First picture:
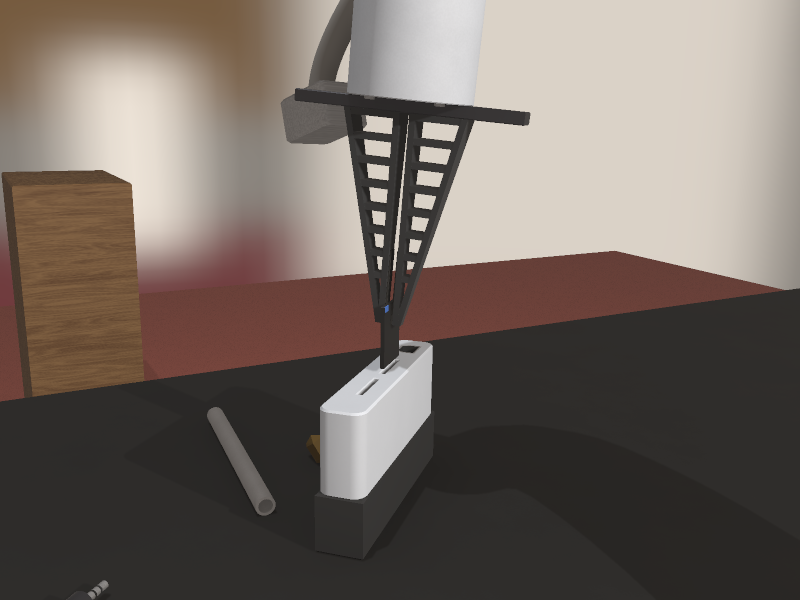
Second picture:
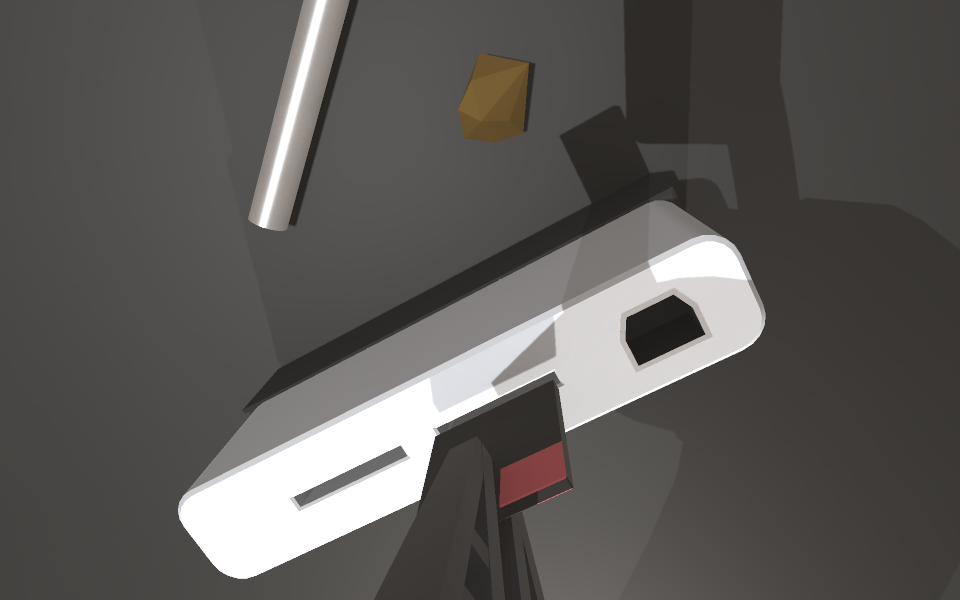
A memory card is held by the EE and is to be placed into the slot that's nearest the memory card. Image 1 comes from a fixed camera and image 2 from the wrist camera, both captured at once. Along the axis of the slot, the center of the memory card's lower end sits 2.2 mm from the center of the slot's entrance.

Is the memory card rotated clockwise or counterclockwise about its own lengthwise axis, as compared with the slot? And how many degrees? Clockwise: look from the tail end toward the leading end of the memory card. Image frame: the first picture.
0.0°
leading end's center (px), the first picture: (389, 362)
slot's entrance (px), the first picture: (389, 366)
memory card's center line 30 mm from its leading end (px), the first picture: (390, 305)
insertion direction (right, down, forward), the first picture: [-0.02, 0.97, 0.25]
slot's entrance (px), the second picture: (497, 406)
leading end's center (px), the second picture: (496, 412)
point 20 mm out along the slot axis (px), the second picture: (494, 463)
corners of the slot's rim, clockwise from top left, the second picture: (436, 429), (554, 372), (560, 383), (443, 440)
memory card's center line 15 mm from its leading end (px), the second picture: (493, 454)
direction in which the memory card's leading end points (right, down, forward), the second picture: [0.04, -0.30, 0.95]
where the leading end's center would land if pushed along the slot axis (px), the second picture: (496, 407)
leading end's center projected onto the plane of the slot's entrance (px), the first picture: (389, 366)
